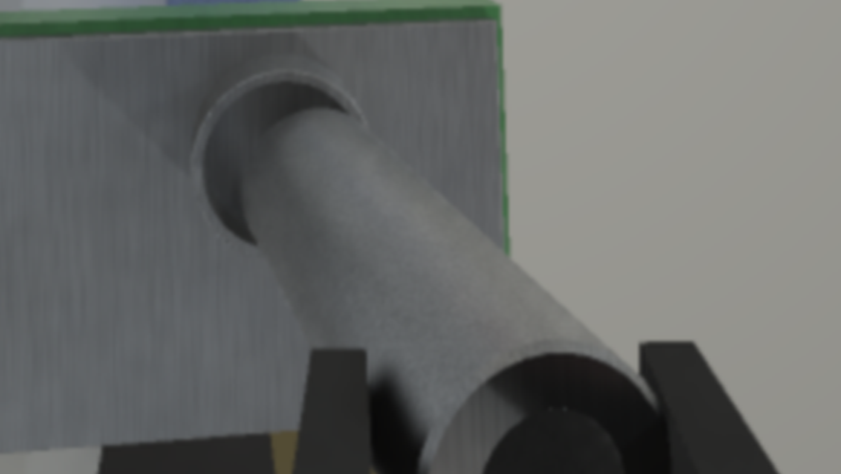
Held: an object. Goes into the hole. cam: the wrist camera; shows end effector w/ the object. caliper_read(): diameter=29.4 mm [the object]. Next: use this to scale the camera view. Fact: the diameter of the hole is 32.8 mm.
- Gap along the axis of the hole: 8.3 mm
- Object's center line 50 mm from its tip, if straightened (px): [347, 284]
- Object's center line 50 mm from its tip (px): [388, 281]
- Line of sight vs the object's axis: 20°

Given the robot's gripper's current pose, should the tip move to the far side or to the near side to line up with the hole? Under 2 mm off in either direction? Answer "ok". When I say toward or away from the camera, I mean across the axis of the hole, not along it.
Near side

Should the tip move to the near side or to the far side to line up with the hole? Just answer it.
Near side
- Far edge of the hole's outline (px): [307, 245]

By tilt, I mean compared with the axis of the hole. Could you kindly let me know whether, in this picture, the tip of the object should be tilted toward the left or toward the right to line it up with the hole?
The tip should be tilted toward the right.

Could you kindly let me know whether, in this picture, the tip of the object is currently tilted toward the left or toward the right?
The tip is tilted toward the left.
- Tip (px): [315, 186]
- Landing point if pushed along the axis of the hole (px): [311, 174]
